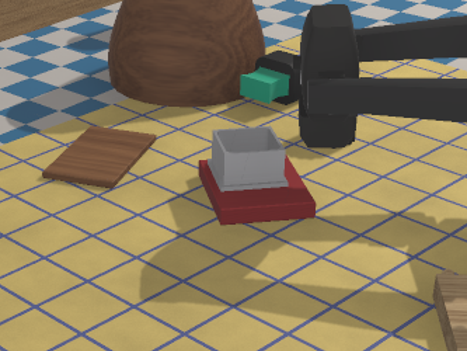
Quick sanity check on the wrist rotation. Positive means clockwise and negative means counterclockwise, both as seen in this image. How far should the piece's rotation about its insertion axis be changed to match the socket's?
-13°
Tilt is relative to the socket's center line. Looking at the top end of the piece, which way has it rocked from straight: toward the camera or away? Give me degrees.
Toward the camera, 4°
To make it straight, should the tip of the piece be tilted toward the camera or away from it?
The tip should be tilted 4° toward the camera.
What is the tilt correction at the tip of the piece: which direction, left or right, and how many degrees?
Left, 2°
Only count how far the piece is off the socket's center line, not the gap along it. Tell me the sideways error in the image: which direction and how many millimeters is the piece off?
Right, 41 mm
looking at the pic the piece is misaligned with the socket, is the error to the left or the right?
to the right
